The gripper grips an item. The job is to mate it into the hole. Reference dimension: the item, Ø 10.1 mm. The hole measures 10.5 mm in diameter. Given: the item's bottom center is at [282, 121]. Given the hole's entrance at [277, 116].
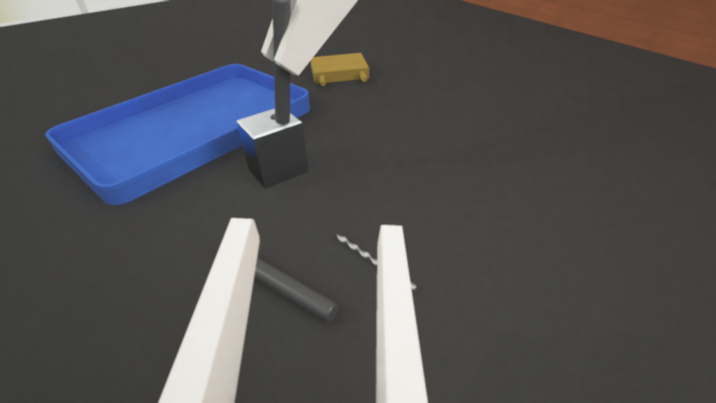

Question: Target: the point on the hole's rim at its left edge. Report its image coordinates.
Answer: [269, 117]
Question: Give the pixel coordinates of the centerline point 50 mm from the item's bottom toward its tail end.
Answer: [281, 47]
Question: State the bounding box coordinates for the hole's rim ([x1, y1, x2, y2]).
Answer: [269, 113, 284, 120]
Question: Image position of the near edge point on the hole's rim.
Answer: [277, 120]
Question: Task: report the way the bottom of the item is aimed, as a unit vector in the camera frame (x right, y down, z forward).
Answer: [-0.12, 0.74, 0.66]
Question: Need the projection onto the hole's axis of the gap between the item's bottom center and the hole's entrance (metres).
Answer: 0.002 m
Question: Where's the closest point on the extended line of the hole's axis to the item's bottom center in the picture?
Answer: [276, 113]
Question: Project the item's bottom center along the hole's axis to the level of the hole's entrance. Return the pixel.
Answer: [283, 124]
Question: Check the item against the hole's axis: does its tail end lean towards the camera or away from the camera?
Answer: Towards
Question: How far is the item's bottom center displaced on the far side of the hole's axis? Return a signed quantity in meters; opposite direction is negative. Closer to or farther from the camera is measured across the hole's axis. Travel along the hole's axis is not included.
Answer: -0.013
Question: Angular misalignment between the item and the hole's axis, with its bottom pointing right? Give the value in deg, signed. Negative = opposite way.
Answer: -8
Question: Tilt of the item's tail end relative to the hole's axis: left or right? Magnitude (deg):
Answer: Right, 8°
